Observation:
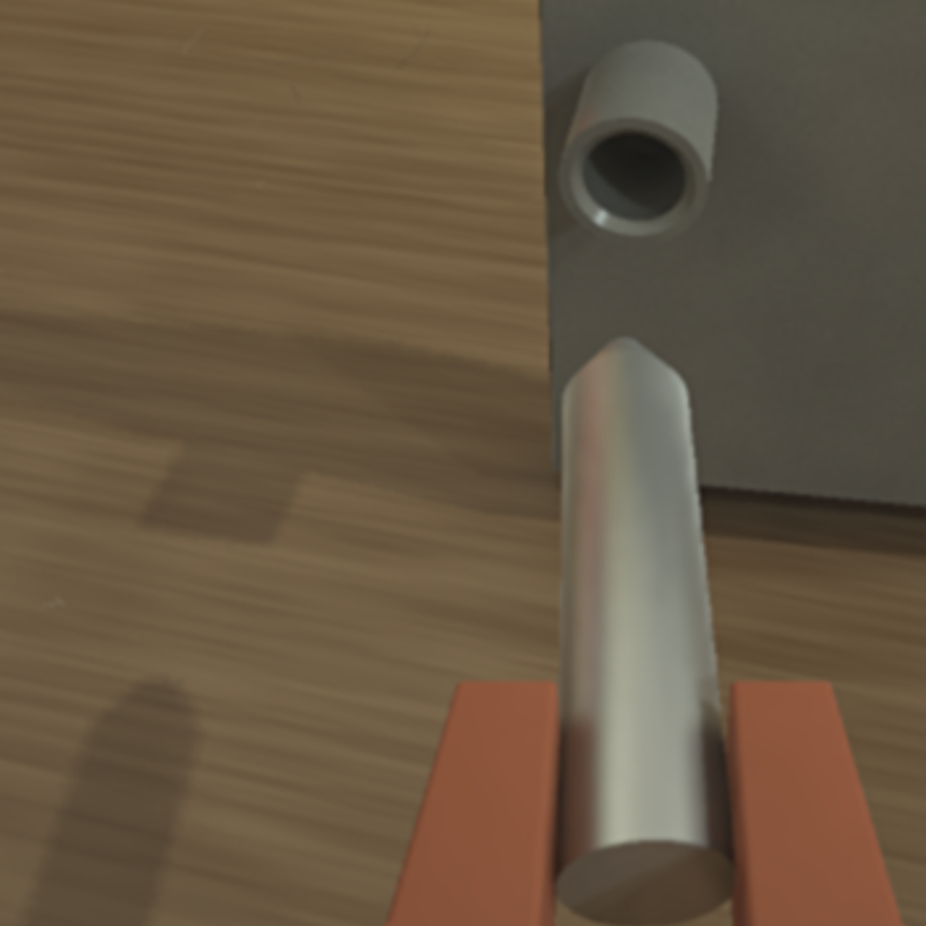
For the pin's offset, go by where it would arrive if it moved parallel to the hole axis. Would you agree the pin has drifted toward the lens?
No
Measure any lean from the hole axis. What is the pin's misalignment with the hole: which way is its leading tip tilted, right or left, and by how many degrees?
Left, 9 degrees
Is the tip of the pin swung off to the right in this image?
No.
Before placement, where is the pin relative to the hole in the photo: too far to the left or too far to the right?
It's too far to the right.
